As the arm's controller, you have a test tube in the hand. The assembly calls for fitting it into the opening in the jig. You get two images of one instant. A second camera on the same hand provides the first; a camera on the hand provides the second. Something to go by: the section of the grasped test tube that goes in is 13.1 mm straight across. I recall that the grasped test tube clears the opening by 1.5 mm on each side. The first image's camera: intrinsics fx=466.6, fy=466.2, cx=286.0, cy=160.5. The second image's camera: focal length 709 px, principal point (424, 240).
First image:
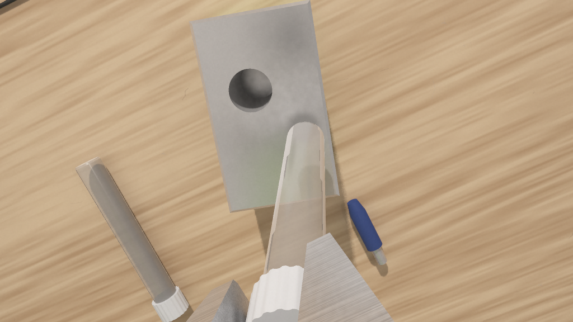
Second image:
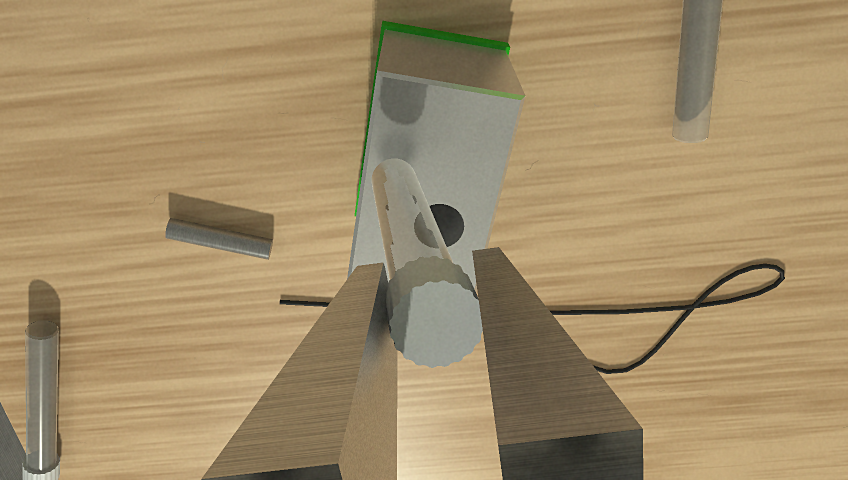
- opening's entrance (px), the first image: (250, 90)
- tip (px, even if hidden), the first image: (305, 138)
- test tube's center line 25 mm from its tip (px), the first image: (303, 168)
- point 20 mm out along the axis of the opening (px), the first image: (245, 97)
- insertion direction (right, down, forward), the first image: [0.01, -0.25, 0.97]
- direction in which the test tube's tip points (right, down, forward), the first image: [0.07, -0.42, 0.90]
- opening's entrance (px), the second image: (439, 226)
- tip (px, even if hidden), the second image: (393, 179)
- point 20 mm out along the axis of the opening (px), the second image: (440, 257)
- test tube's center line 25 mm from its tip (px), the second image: (401, 204)
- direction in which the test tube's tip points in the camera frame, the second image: [-0.12, -0.34, 0.93]
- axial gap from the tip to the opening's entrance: 11.0 mm
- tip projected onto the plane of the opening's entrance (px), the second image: (394, 164)
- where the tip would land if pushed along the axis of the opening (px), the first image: (304, 132)

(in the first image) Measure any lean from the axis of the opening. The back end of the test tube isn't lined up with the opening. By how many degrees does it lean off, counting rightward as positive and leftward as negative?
-3°

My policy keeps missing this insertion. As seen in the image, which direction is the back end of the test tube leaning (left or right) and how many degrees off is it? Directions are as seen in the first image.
Left, 3 degrees

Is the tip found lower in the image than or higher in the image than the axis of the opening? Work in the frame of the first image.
lower

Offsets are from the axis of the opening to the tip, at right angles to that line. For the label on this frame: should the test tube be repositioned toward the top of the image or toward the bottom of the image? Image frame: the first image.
Top

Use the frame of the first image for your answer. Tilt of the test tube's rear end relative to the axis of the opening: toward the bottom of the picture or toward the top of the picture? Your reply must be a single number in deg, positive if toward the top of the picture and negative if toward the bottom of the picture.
-10

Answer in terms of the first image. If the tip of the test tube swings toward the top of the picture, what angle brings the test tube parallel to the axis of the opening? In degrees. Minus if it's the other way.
-10

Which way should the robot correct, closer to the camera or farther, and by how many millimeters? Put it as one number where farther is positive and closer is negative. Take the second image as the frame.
+21.3 mm

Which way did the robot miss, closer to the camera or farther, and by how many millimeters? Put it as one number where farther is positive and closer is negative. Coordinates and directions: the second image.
-21.3 mm
